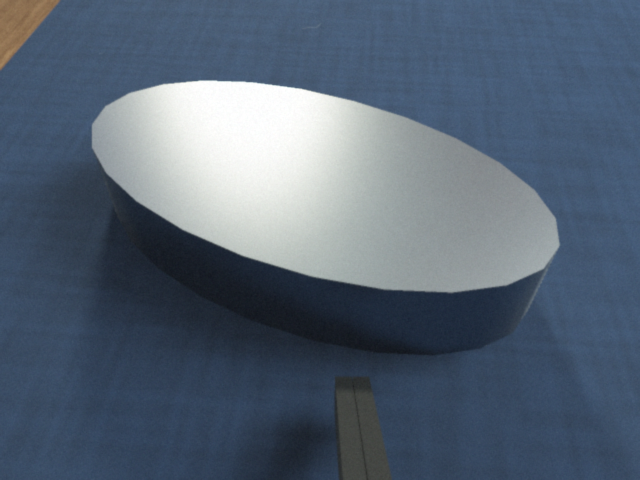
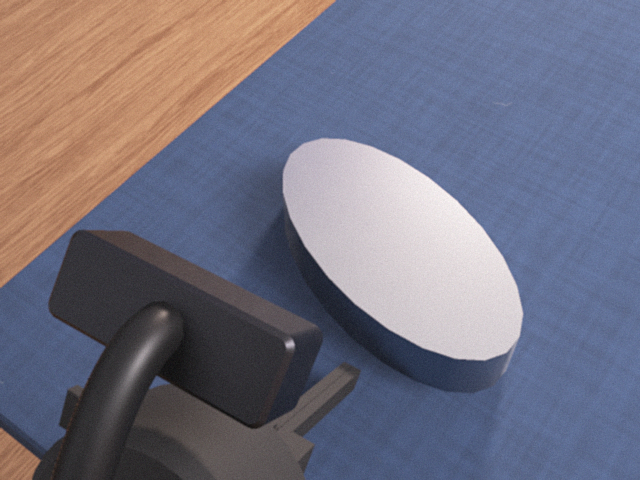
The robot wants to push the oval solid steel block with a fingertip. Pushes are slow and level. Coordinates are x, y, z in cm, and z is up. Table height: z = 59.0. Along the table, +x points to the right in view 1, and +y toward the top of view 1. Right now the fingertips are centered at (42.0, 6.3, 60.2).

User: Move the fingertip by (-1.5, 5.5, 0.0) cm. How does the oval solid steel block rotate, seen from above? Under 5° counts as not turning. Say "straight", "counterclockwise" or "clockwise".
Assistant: straight
